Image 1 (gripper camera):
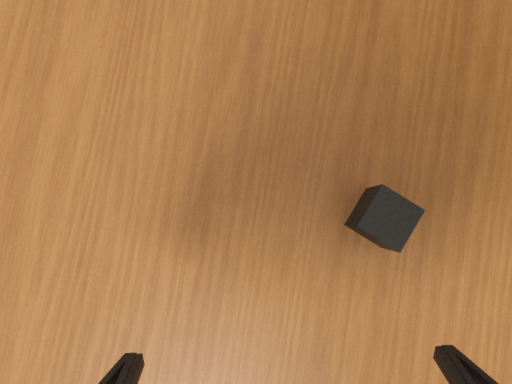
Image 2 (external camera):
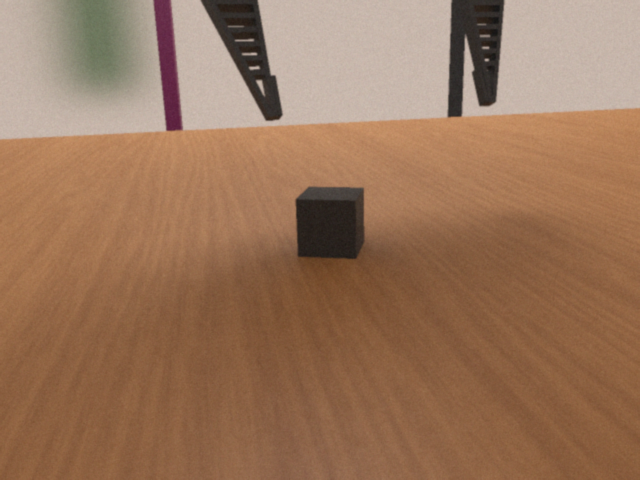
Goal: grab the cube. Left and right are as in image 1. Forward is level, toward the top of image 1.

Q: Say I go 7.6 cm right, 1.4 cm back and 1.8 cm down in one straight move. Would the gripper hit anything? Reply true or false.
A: false
